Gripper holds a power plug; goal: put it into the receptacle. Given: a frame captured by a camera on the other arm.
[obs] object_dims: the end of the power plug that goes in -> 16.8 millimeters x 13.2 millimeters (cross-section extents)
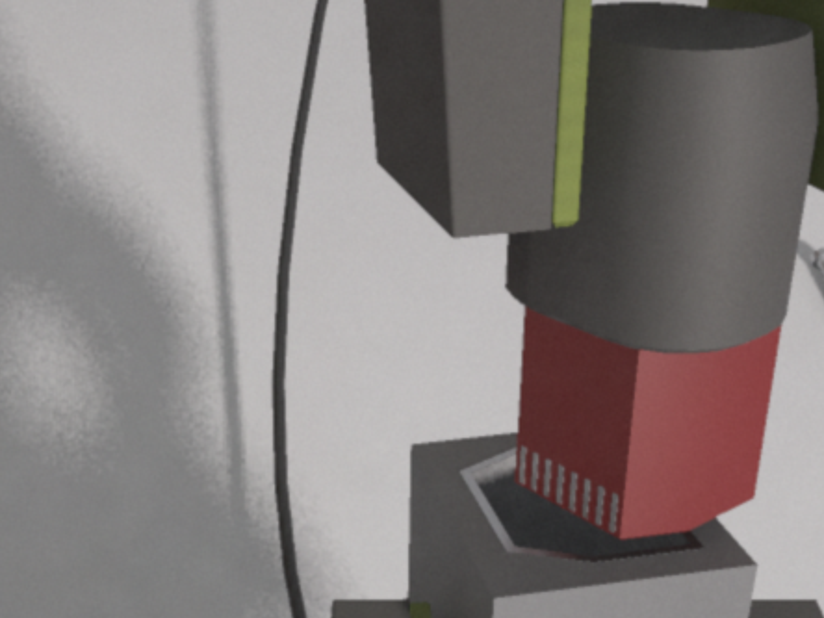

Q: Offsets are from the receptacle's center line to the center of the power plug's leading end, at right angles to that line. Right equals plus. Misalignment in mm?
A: 4.1 mm
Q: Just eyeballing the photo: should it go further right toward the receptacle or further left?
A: It should go further left.
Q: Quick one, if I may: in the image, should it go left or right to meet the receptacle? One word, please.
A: left
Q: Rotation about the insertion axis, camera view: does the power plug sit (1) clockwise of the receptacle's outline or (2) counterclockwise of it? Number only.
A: 2
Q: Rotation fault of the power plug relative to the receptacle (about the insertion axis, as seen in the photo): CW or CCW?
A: CCW
